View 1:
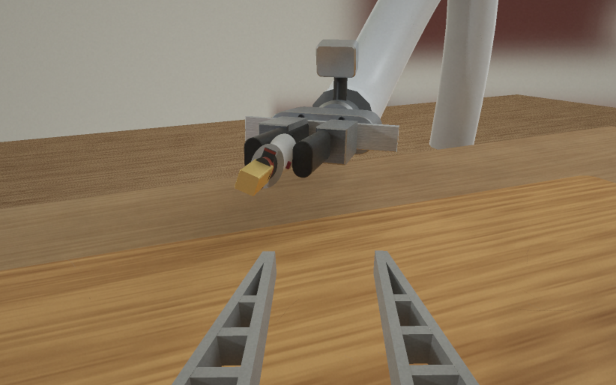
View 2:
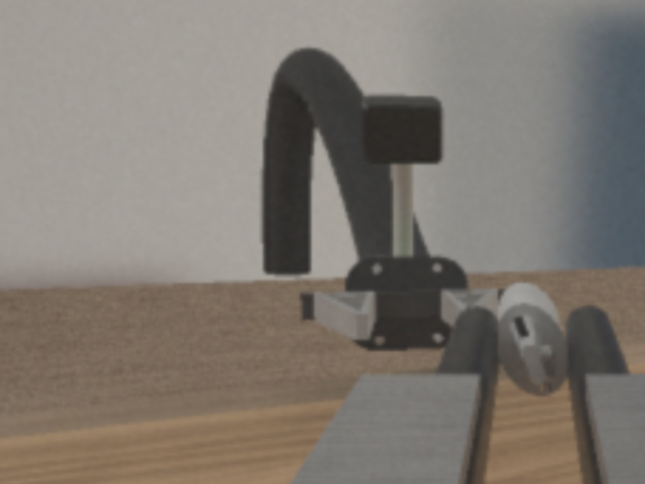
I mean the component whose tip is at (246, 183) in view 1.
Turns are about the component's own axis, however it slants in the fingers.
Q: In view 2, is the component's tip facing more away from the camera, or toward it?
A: Away
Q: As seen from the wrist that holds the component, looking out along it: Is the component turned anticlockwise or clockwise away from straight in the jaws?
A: Anticlockwise
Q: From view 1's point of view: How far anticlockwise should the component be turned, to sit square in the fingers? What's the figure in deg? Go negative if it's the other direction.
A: +20
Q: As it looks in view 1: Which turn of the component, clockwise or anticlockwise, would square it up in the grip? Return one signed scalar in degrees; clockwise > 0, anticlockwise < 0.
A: -20
